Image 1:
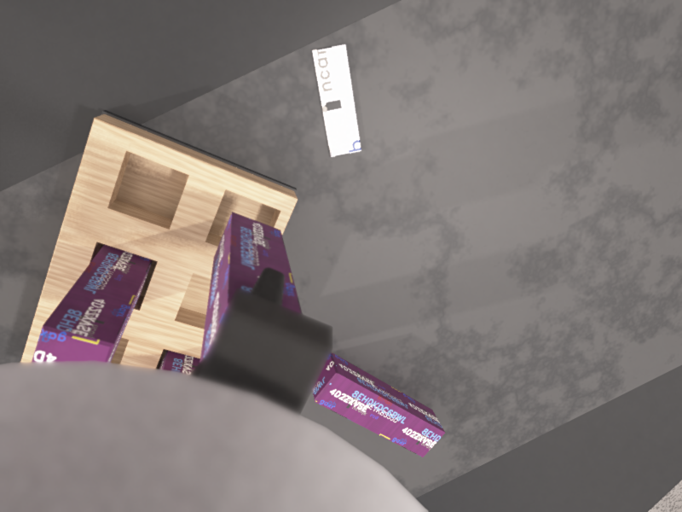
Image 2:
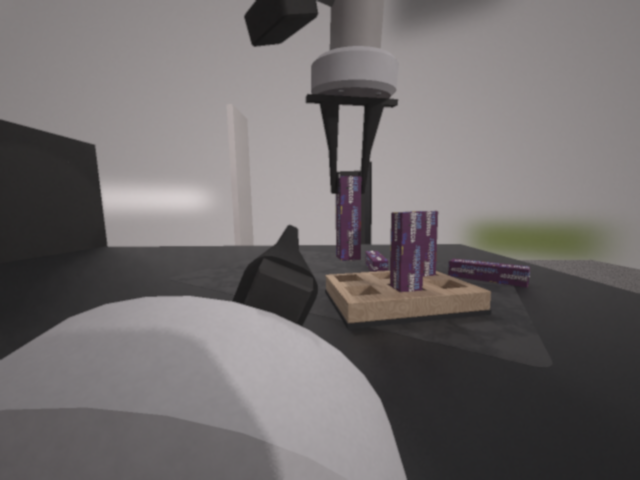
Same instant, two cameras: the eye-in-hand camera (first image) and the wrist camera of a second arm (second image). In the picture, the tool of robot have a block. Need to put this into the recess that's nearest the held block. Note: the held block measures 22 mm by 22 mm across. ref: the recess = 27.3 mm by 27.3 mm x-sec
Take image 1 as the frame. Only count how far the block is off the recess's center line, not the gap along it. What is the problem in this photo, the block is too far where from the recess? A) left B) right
B

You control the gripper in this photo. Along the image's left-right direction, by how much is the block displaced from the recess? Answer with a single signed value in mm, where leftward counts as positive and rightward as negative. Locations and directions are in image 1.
-1.5 mm

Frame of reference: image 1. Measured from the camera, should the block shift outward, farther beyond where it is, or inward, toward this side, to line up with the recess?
Inward

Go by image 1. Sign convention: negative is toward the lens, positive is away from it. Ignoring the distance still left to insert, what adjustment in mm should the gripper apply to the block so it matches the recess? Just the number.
-0.9
